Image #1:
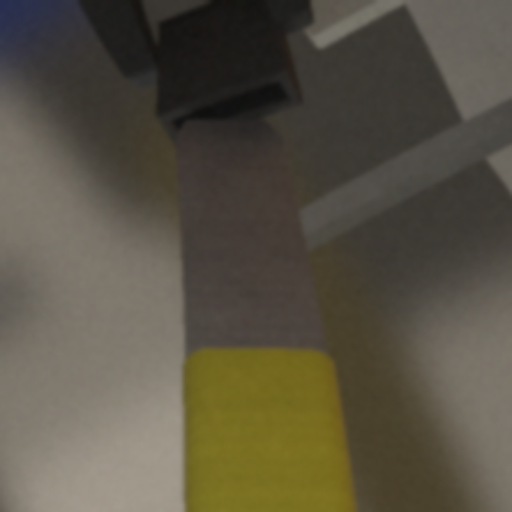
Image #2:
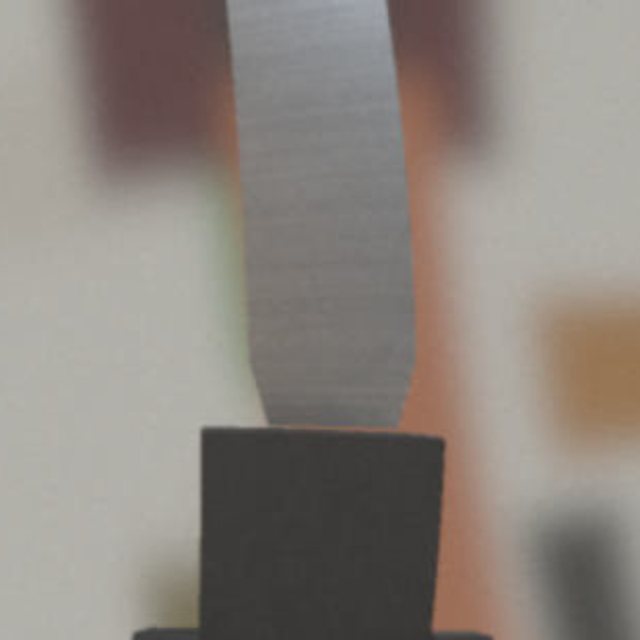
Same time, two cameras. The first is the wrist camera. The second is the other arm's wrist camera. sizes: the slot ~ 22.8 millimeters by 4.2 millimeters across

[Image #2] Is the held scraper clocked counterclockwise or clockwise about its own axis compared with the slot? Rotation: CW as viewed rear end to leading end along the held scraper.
clockwise
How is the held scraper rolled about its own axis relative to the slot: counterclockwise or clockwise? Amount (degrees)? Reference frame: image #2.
clockwise, 24°
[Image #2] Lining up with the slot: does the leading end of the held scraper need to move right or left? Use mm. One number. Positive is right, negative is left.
-1.3
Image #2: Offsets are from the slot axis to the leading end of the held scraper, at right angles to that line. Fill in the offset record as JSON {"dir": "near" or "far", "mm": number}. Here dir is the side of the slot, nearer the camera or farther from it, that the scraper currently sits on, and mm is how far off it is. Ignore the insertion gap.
{"dir": "far", "mm": 2.4}
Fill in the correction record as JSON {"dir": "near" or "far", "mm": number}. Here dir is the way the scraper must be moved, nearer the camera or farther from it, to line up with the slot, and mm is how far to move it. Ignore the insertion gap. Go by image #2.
{"dir": "near", "mm": 2.4}
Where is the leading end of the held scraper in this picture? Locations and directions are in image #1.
(226, 121)
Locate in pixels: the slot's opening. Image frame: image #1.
(229, 109)
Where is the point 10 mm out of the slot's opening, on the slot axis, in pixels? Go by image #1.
(232, 134)
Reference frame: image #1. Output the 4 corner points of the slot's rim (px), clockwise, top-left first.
(172, 121), (279, 82), (288, 99), (182, 136)
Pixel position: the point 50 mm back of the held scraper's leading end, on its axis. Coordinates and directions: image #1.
(247, 274)
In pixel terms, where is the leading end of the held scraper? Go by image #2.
(332, 427)
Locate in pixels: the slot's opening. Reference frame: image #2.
(320, 430)
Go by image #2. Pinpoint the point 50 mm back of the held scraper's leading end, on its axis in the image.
(309, 35)
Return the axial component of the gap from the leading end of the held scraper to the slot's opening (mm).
0.3 mm
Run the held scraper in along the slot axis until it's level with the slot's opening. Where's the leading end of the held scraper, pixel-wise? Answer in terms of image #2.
(331, 429)
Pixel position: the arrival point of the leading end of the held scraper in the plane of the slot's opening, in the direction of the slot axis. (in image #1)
(226, 120)
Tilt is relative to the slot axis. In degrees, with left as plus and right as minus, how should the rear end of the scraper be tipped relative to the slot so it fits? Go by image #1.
+2°
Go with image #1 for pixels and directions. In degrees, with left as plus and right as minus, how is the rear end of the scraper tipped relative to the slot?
-2°
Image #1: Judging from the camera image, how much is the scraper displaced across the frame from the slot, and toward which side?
0.9 mm toward the left
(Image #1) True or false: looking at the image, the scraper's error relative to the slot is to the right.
False
